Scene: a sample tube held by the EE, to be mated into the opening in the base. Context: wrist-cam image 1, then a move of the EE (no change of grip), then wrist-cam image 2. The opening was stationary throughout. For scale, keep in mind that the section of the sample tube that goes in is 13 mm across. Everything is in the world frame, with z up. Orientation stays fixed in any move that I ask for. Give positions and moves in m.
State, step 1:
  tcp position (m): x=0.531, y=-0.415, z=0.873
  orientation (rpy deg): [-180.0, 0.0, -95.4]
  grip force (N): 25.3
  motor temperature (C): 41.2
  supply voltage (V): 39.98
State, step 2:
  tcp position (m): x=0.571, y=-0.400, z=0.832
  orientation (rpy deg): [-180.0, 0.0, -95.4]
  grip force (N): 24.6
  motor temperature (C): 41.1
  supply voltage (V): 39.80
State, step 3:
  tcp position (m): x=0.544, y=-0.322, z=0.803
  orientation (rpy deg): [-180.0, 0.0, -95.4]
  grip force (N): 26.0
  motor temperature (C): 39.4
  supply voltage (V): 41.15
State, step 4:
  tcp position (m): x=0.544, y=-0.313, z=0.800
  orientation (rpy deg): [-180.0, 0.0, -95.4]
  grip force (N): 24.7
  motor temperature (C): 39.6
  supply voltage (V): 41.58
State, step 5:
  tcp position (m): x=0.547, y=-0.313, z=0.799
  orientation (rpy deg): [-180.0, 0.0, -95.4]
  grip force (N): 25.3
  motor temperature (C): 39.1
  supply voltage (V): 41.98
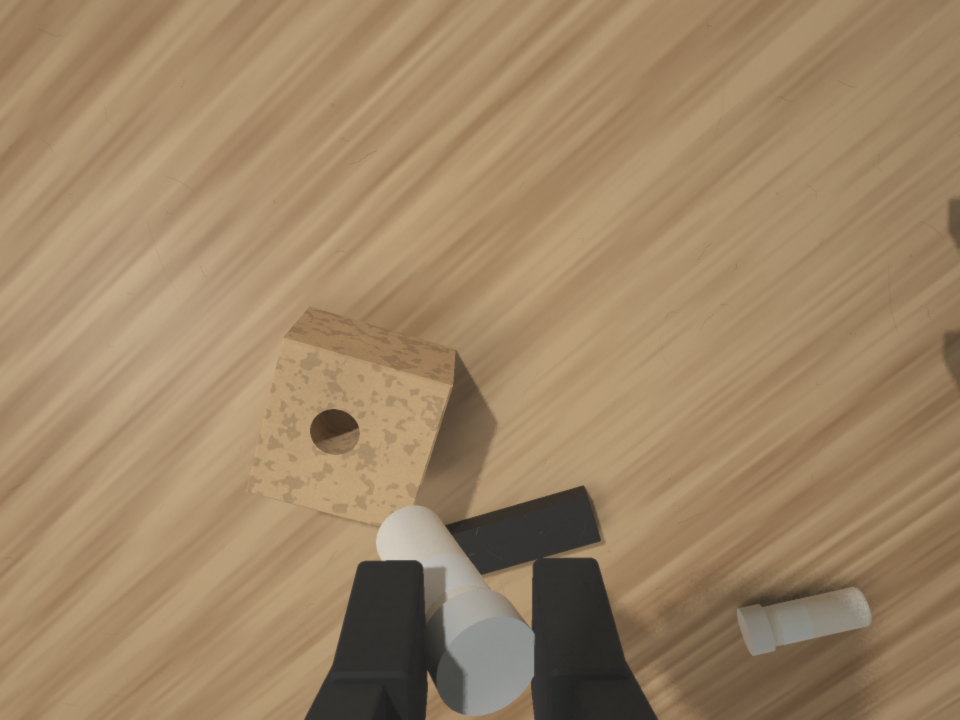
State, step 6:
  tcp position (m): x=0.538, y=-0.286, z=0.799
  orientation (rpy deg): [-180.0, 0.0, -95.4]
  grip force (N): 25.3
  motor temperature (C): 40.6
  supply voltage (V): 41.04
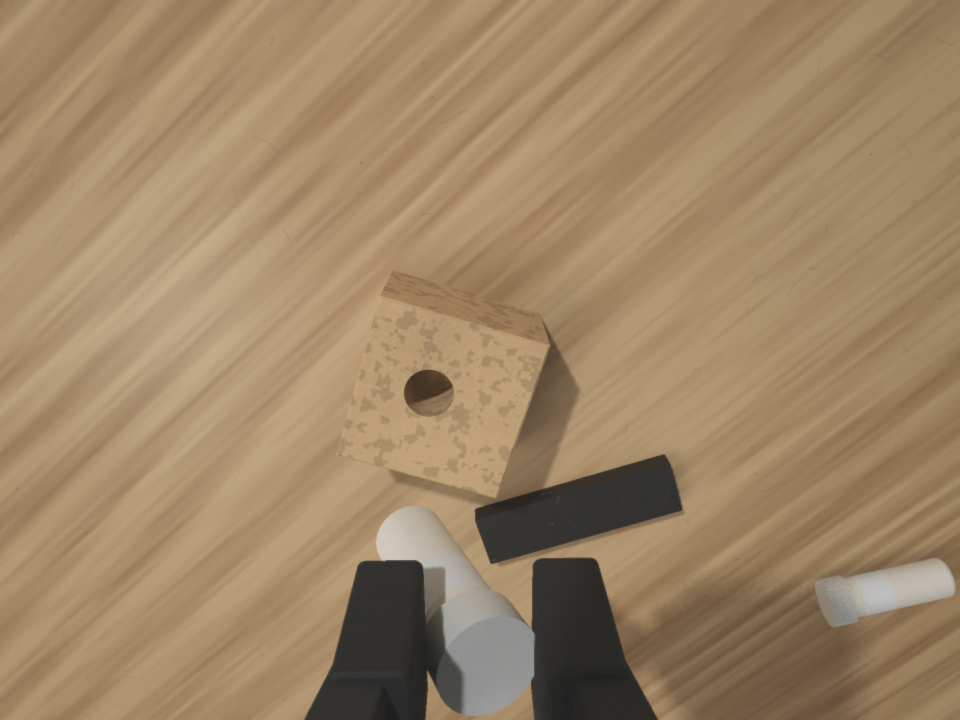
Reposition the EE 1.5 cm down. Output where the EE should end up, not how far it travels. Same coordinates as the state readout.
x=0.538, y=-0.286, z=0.784

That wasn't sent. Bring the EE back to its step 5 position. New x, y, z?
x=0.547, y=-0.313, z=0.799
